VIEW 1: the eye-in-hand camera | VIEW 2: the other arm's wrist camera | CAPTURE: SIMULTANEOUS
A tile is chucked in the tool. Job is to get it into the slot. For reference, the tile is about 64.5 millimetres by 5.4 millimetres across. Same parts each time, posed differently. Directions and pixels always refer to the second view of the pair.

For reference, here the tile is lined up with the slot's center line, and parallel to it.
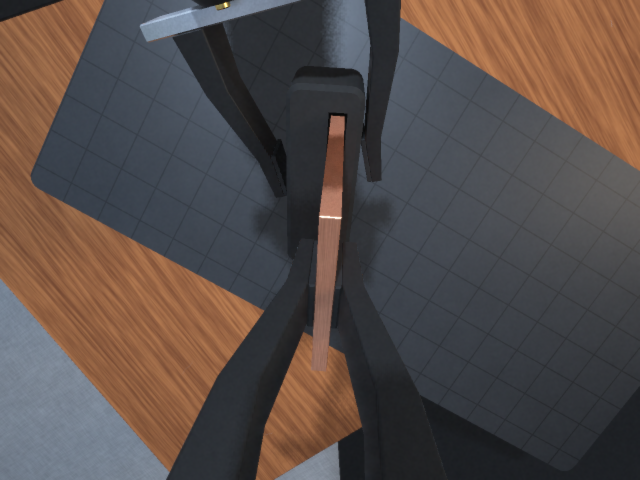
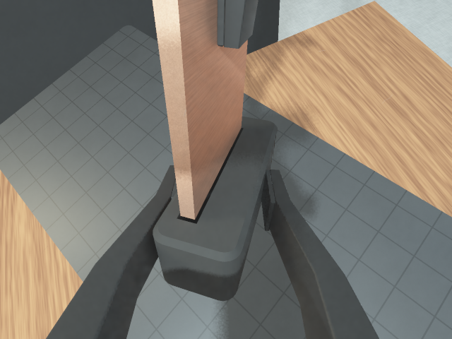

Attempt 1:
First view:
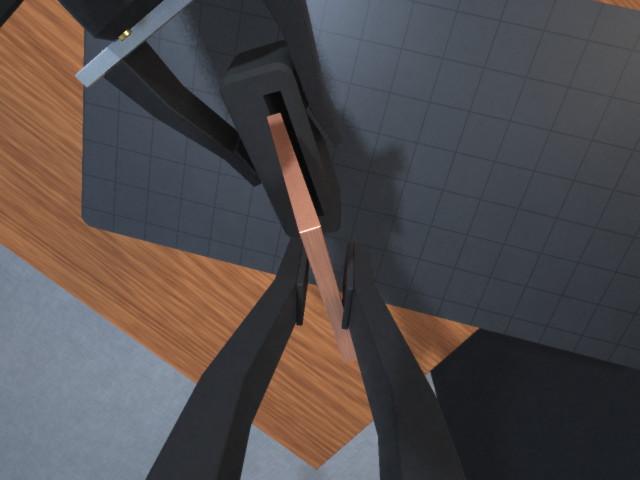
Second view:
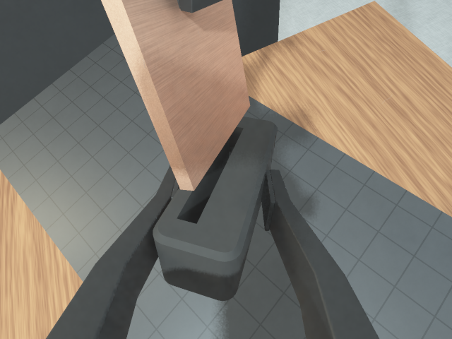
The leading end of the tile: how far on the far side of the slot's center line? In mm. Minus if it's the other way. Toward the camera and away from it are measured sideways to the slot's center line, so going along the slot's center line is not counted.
2.4

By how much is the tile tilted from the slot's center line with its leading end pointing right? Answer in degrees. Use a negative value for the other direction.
13.9

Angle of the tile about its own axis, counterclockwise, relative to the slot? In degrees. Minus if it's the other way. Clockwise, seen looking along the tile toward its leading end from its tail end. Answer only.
-3.7

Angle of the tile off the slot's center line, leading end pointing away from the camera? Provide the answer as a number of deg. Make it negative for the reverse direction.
-4.7
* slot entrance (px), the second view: [217, 163]
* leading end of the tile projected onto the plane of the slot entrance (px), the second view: [221, 160]

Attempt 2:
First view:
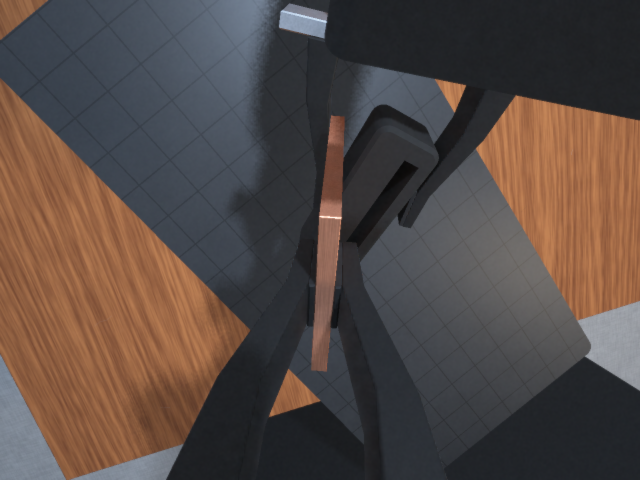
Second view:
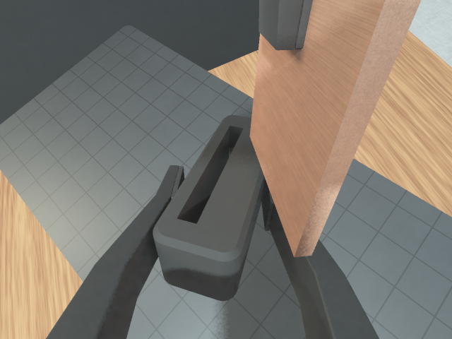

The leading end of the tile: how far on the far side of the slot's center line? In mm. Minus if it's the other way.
-13.1

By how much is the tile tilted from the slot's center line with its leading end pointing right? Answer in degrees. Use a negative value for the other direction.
0.0

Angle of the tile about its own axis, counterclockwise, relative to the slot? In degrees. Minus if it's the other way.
24.4

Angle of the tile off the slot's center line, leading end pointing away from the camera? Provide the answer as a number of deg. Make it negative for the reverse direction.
0.0
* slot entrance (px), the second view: [217, 163]
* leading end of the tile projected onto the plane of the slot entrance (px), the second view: [271, 189]

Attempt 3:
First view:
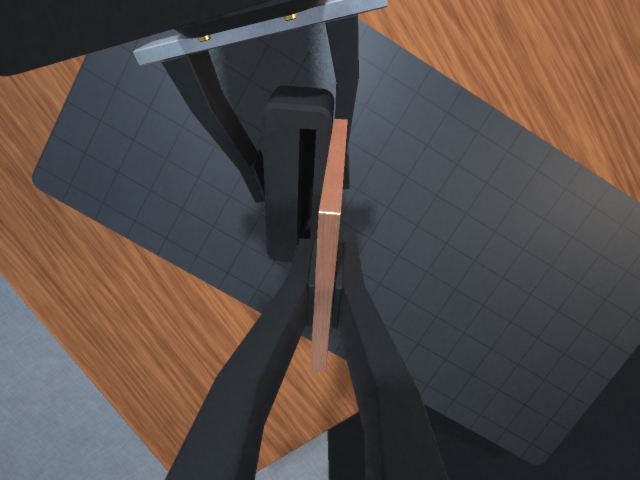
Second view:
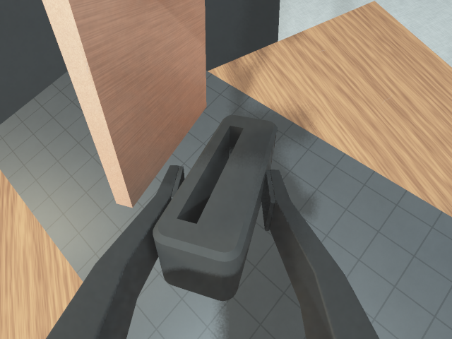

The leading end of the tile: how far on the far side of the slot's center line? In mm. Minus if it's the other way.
-4.5

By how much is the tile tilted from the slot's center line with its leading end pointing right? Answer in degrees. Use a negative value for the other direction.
-0.4

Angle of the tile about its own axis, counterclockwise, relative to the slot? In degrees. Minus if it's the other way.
0.7

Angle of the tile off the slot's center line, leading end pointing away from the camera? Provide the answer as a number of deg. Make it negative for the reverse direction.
1.6
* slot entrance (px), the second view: [217, 163]
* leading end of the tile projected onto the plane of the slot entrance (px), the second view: [175, 173]

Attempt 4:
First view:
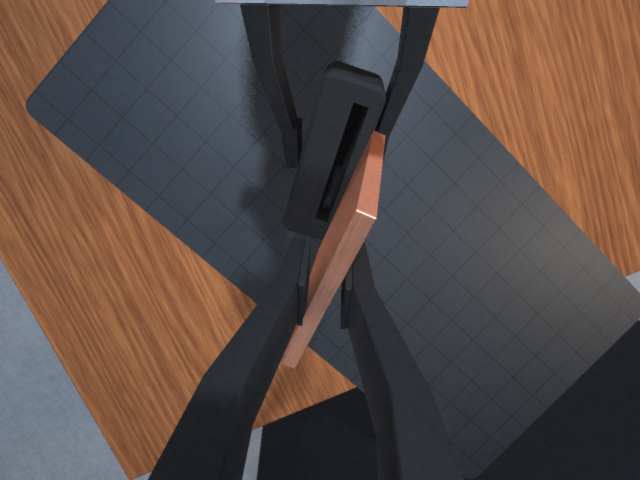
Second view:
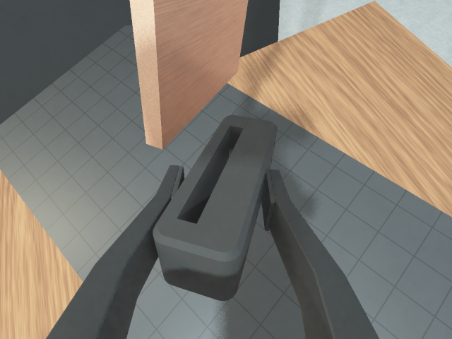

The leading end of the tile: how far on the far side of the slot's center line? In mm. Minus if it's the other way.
1.9

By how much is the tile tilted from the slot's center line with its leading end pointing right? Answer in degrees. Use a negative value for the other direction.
-5.0

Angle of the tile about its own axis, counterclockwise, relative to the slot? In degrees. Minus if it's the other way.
-4.1

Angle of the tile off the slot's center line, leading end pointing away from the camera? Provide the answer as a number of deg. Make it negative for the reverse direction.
3.2
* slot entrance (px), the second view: [217, 163]
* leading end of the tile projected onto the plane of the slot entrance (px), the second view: [204, 161]
